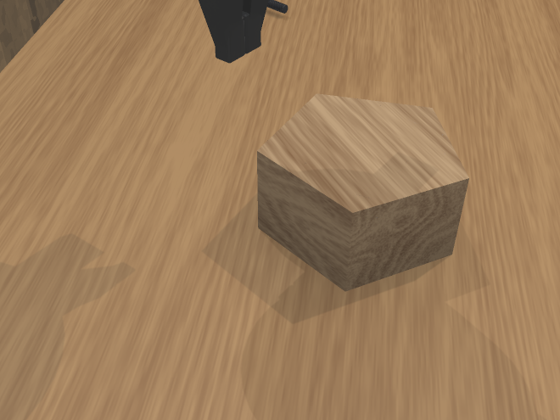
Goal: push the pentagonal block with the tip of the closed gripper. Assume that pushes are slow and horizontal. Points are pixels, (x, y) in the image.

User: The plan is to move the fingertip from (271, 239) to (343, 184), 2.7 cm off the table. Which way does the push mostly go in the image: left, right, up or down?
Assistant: right

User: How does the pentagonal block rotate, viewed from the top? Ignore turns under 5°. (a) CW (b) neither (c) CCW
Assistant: b
